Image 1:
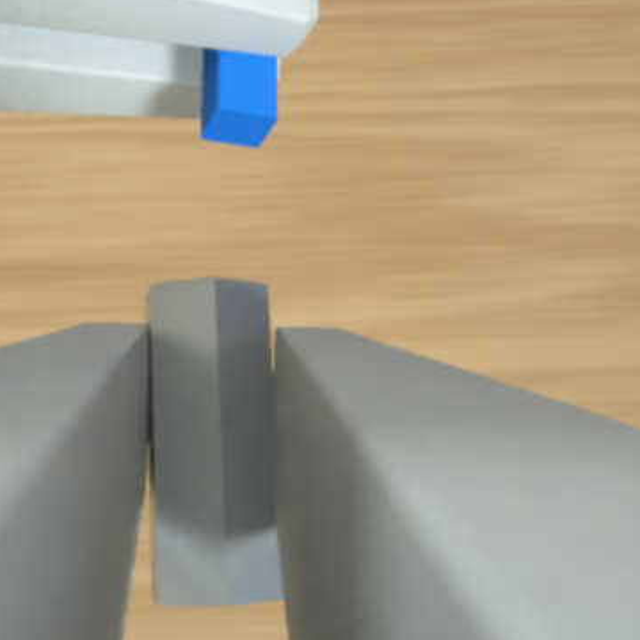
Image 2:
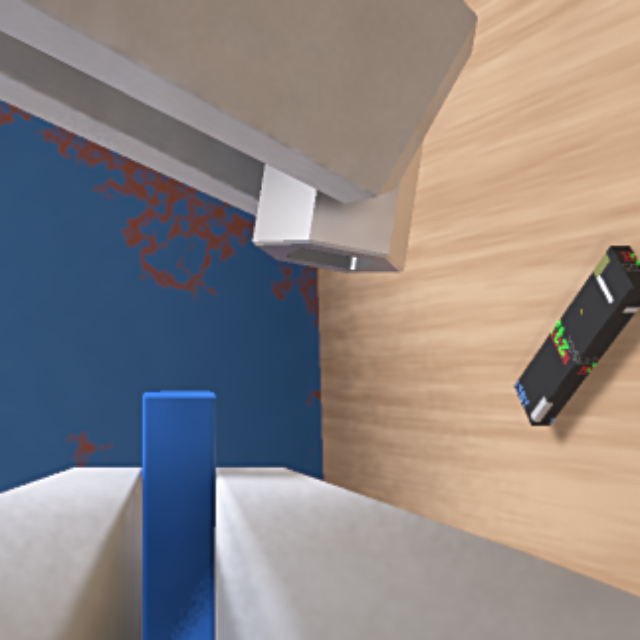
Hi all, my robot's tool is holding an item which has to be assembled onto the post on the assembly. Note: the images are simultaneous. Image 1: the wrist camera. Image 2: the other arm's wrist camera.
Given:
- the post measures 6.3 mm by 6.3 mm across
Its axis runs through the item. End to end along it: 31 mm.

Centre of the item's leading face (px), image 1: [204, 289]
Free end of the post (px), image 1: [238, 129]
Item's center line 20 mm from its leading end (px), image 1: [212, 484]
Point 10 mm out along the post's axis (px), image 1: [237, 219]
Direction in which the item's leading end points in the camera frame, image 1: [-0.03, -0.96, 0.27]
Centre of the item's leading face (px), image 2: [328, 259]
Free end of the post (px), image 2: [179, 394]
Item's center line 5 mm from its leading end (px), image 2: [337, 204]
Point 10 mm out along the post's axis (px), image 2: [178, 282]
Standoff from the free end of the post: 12.1 mm
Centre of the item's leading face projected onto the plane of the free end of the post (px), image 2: [328, 393]
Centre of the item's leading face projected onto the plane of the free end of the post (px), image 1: [206, 187]

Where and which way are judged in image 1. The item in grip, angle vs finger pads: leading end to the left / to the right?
Left

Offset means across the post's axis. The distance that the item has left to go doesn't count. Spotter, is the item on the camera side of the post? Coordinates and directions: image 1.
No

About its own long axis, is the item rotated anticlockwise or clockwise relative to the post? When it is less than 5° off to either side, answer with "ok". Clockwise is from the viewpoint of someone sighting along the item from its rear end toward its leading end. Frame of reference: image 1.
Anticlockwise

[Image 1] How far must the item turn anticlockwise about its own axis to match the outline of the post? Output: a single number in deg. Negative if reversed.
-8

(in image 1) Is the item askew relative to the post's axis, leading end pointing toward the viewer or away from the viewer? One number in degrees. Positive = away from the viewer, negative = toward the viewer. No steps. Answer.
-11

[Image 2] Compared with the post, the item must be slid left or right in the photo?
Left

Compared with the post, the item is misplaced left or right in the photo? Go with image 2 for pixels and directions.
Right
